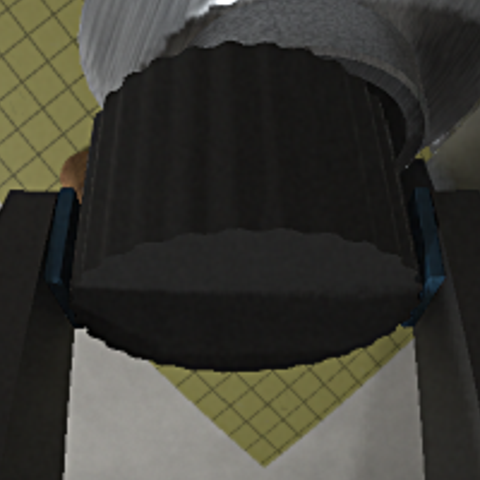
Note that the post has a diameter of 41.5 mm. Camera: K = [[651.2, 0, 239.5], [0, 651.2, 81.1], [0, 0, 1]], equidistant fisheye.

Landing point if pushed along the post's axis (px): [240, 145]
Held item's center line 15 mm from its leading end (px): [243, 232]
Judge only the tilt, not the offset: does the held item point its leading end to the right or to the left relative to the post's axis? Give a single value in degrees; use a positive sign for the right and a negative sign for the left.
-2
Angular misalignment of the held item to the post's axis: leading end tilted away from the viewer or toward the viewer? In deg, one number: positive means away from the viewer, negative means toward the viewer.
1
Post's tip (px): [300, 143]
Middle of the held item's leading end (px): [240, 150]
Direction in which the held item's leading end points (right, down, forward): [-0.03, -0.72, 0.69]
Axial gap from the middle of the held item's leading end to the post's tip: 1.0 mm
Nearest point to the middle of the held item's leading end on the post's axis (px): [301, 148]
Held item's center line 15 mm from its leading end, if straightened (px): [240, 233]
